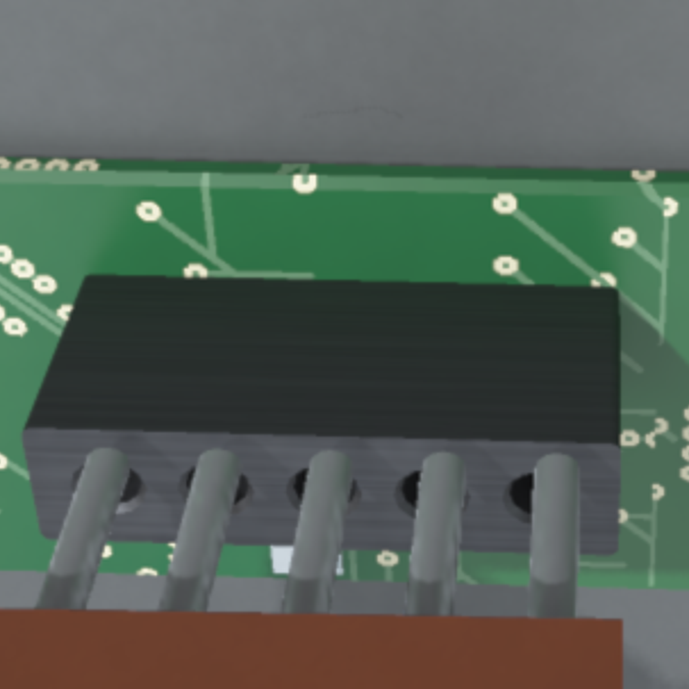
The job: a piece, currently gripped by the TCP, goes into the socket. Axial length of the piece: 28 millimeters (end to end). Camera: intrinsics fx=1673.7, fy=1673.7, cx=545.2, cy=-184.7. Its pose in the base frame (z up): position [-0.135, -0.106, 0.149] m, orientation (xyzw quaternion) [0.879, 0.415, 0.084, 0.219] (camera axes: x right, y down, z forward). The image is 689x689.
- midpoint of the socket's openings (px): (323, 493)
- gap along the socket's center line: 2 mm
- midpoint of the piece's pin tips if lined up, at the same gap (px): (318, 520)
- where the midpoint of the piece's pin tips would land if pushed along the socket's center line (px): (337, 439)

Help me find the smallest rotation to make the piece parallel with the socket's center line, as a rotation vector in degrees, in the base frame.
[0, 0, 0]

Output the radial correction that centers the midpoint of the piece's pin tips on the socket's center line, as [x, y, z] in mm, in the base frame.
[3.4, -4.6, 0.0]

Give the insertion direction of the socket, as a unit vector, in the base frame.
[0.00, 0.00, -1.00]

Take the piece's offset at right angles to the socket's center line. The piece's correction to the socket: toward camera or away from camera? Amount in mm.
Away from camera, 6 mm.

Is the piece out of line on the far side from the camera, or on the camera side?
On the camera side, 6 mm.

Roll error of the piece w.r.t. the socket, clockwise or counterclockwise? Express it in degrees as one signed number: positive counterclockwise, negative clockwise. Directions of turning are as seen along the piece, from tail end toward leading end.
1

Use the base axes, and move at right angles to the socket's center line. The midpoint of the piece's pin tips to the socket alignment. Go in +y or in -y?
-y

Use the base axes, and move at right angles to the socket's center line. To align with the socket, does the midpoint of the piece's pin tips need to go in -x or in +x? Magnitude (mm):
+x, 3 mm
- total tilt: 0°
